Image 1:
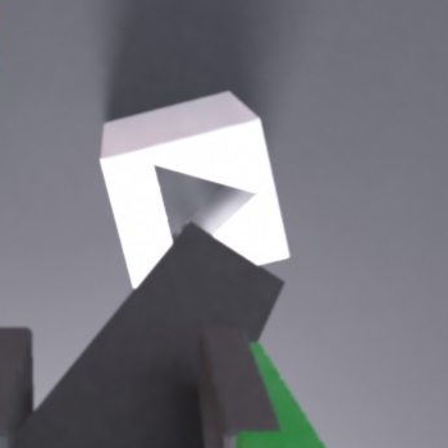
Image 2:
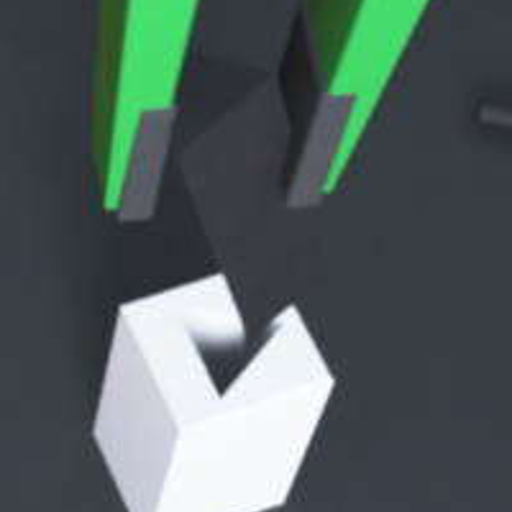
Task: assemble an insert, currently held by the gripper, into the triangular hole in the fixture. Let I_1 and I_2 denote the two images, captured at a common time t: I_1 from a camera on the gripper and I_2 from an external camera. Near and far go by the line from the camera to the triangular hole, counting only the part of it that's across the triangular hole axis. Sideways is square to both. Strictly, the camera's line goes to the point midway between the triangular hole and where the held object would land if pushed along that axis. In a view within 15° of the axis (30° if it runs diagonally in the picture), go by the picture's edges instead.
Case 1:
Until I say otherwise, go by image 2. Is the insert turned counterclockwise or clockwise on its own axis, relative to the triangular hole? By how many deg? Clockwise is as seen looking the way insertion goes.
Clockwise, 14°

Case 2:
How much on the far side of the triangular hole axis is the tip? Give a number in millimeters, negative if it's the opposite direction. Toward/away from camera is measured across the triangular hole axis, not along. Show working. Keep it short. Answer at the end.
Tip at (268, 287), triangular hole at (226, 342)
Gap along the axis ≈ 28.4 mm
Pushed straight in, it lands at (242, 366)
Its miss has a component of 18.0 px toward the camera
Scale that way ≈ 5.23 px/mm
Offset = 18.0 / 5.23 = 3.4 mm
Answer: -3.4

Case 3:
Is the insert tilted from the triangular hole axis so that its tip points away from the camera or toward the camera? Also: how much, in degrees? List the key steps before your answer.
Tip at (268, 287)
50 mm back along its center line: (225, 160)
If it were straight, that would be at (324, 117)
The difference has a component of 61.6 px toward the camera
At about 6.03 px/mm, that's 61.6 / 6.03 = 10.2 mm
Its rear end leans asin(10.2 / 50) = 12° that way, so its tip points away from the camera
Answer: Away, 12°

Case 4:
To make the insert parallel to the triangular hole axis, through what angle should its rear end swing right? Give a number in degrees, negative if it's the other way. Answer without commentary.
13

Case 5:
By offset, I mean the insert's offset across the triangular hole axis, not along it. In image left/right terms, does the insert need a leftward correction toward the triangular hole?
Yes

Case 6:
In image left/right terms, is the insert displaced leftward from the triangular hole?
No

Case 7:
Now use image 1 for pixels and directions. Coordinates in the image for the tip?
(220, 276)

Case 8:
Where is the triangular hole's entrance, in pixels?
(196, 208)

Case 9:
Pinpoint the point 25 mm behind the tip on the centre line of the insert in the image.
(181, 339)

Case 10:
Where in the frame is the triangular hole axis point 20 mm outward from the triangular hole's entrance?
(205, 233)

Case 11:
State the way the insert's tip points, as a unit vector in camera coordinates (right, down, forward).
[0.29, -0.35, 0.89]

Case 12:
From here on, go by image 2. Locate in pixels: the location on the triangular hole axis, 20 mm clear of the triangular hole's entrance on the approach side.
(243, 286)

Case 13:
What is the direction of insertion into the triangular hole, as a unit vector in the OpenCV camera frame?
[0.02, 0.54, 0.84]

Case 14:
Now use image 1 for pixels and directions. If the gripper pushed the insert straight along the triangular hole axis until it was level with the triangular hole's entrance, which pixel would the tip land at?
(206, 235)
